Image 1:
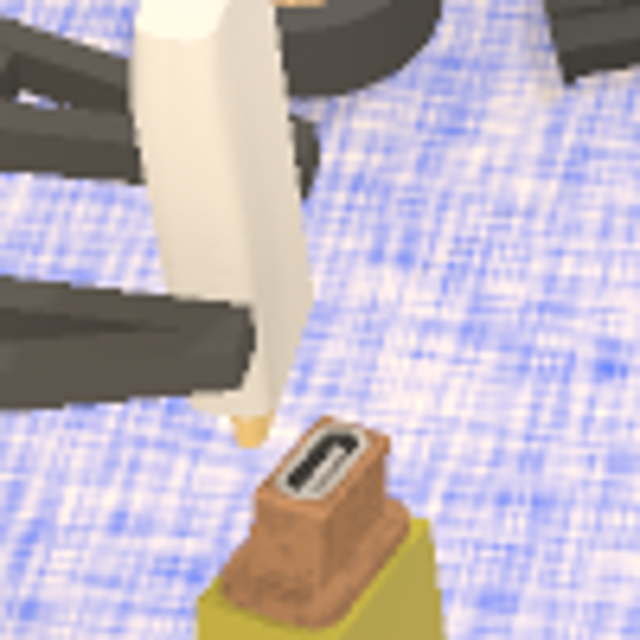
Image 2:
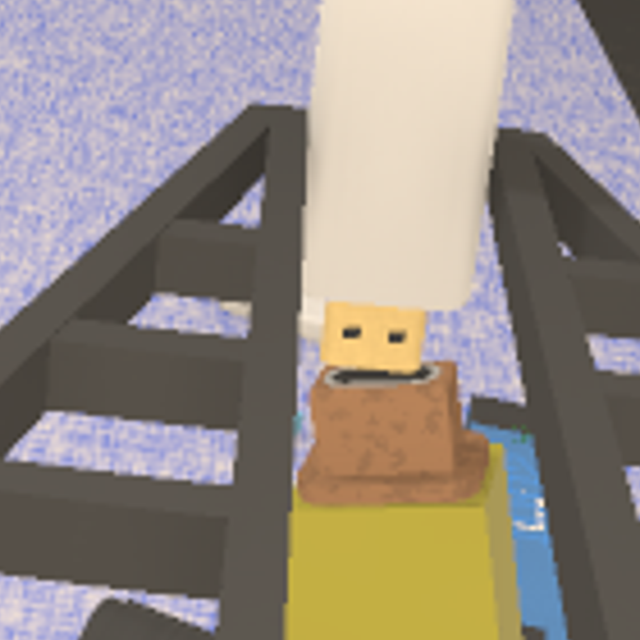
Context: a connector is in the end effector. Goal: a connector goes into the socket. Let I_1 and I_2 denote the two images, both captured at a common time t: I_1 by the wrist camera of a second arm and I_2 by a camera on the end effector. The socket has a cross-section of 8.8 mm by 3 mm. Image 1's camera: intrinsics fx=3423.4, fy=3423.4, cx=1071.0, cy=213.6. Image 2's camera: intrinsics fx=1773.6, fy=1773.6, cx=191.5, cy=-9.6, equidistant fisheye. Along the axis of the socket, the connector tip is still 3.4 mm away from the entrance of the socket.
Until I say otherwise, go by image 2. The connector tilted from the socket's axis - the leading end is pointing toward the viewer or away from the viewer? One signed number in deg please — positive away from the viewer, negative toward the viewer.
5
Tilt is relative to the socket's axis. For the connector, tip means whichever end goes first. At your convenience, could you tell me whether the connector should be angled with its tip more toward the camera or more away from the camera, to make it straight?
Toward
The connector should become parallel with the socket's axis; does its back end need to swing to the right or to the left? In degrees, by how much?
14° left
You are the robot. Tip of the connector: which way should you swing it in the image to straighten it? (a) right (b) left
a
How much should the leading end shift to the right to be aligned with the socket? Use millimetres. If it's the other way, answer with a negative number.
1
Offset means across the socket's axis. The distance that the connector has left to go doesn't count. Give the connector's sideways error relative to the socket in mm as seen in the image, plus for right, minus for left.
-1 mm
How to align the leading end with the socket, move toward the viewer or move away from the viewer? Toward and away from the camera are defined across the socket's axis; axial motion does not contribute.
away
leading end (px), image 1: (261, 409)
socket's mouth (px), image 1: (322, 461)
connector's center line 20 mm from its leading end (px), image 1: (232, 232)
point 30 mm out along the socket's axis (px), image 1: (344, 136)
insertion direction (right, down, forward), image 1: [-0.17, 0.83, 0.53]
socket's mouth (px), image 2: (382, 375)
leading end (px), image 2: (369, 363)
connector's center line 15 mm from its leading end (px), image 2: (392, 196)
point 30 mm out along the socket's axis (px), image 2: (335, 33)
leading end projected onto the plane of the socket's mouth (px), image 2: (374, 401)
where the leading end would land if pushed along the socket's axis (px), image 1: (259, 444)
